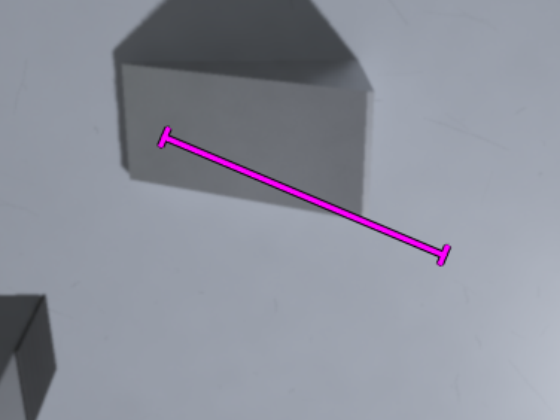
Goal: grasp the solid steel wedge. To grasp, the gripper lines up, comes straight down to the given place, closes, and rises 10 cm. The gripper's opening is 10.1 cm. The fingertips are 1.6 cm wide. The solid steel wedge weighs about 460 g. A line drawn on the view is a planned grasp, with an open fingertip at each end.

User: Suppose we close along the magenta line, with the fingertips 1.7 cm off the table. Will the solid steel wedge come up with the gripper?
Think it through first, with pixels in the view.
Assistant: Open fingertips: (164, 137) and (443, 255)
Way in: clear.
The fingers overlap it by 1.6 cm from their tips.
They meet a corner or a slope.
That's too steep for friction to hold.
Answer: No
